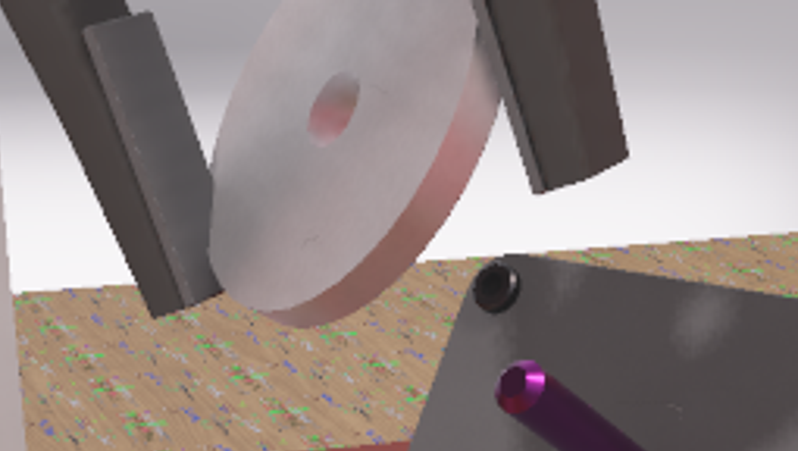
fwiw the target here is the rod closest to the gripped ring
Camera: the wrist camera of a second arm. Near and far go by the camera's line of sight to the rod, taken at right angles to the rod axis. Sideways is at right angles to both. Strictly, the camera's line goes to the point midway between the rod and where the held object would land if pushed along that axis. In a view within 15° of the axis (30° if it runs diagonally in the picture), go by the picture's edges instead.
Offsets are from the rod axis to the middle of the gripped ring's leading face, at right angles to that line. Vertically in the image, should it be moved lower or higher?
Lower
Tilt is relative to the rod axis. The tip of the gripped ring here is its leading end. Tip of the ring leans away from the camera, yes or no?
No
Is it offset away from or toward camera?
Toward
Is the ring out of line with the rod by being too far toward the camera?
Yes
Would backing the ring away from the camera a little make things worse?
No
